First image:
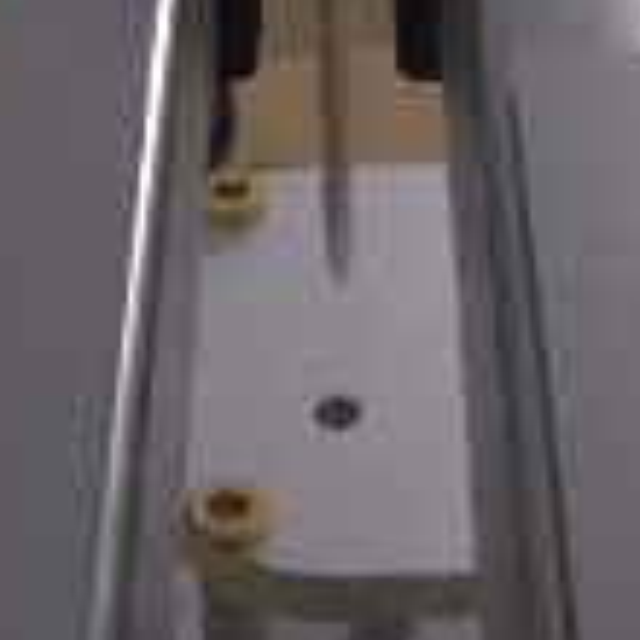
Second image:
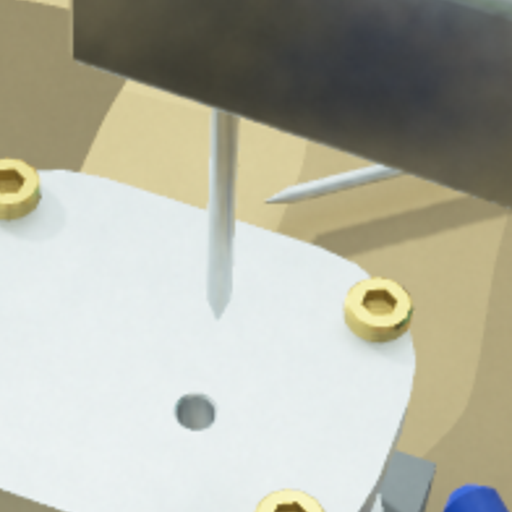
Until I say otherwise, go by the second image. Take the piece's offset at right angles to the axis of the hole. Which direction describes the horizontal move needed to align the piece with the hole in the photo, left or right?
Left
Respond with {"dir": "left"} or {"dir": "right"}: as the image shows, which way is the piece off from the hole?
{"dir": "right"}
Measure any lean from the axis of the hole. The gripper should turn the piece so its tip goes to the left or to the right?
So the tip goes to the left.
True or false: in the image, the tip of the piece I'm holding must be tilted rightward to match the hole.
False
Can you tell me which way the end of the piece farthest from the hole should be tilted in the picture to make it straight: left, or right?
Right
